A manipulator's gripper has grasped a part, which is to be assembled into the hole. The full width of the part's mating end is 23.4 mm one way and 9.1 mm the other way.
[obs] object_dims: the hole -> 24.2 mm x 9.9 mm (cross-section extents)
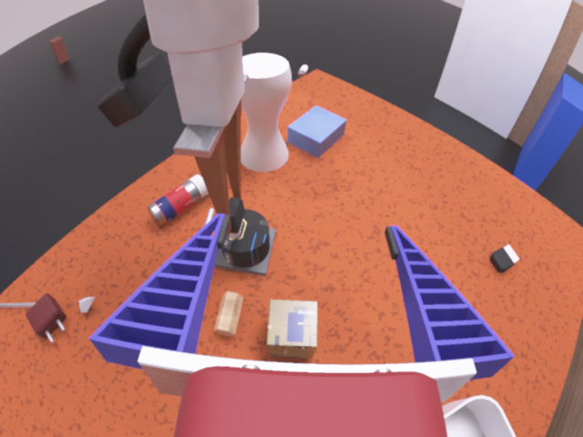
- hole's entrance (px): [238, 229]
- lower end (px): [237, 228]
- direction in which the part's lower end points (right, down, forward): [-0.02, 0.55, 0.83]
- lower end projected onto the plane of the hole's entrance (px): [237, 231]
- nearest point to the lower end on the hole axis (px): [238, 226]

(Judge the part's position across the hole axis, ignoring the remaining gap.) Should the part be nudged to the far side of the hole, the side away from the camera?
Yes

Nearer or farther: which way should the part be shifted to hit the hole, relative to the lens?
Farther

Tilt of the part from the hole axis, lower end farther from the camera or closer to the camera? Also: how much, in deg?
2° farther
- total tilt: 3°
